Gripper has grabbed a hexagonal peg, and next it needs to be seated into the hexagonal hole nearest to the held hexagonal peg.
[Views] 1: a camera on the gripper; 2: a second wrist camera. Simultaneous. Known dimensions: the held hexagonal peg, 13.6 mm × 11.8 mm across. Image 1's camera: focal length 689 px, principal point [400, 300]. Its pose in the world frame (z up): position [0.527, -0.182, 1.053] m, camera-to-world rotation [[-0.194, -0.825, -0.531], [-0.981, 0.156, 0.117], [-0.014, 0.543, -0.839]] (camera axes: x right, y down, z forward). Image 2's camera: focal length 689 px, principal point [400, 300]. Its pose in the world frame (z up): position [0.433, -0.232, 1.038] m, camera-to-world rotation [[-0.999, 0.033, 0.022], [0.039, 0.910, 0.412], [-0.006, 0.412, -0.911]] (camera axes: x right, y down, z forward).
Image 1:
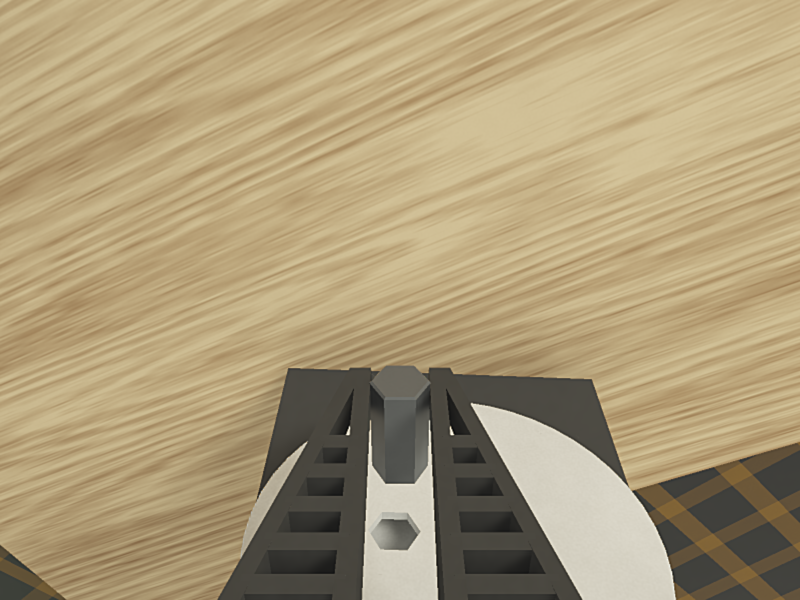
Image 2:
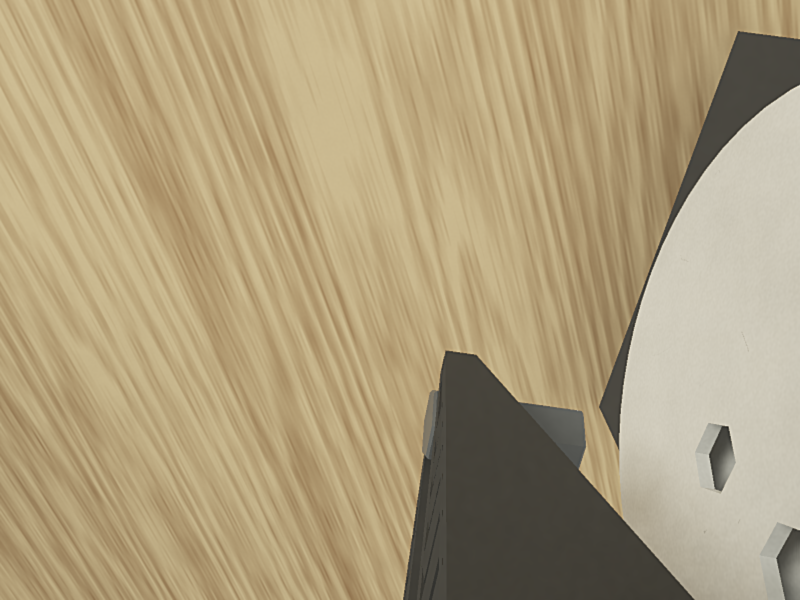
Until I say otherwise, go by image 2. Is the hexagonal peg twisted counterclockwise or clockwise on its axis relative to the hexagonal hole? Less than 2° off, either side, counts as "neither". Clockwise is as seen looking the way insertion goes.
neither
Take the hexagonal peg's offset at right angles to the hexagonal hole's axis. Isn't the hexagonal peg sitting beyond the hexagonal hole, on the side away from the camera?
No
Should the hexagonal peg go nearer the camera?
No
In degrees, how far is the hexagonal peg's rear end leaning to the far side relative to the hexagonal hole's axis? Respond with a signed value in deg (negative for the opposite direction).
1.3
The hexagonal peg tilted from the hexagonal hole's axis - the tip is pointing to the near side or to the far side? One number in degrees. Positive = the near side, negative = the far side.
1.3
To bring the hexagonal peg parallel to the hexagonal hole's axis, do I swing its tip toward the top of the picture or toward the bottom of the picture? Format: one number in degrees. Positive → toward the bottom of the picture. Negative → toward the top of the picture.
1.6
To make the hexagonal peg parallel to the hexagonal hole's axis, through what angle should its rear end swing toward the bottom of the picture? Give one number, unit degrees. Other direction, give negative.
-1.6
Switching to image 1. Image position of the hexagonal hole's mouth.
[394, 530]
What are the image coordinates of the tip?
[400, 466]
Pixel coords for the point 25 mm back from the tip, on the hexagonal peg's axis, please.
[400, 387]
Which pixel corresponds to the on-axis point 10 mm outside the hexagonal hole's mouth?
[395, 505]
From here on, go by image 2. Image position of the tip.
[574, 443]
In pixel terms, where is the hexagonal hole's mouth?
[714, 457]
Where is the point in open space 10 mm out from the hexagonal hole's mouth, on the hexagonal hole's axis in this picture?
[663, 448]
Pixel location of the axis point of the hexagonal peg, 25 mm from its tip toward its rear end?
[437, 424]
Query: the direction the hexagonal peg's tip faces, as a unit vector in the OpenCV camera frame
[0.99, 0.15, 0.06]
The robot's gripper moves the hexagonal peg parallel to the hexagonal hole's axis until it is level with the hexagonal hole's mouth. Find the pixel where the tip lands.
[724, 468]
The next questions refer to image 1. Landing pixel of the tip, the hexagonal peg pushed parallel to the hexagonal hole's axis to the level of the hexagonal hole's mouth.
[396, 542]
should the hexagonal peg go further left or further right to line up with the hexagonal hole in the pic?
further left
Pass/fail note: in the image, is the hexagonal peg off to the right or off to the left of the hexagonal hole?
Off to the right
